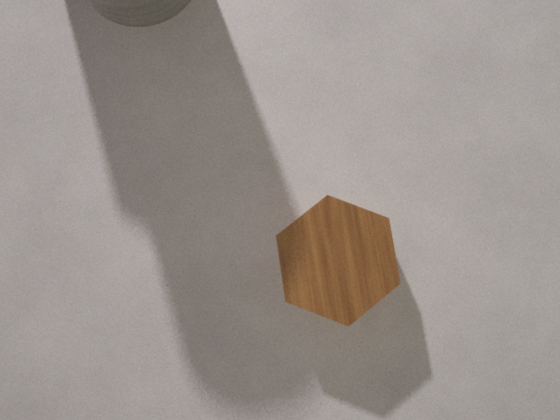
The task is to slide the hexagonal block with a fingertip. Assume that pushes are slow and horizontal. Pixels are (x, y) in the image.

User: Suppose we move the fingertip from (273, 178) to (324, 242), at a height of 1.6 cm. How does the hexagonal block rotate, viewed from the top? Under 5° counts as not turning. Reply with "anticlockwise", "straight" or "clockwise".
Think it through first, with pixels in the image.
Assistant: In the image, it goes mostly down.
The center of mass is at (337, 261).
The push's line passes through the center of mass.
Pushing down, through the center of mass, slides it with almost no turn.
Answer: straight
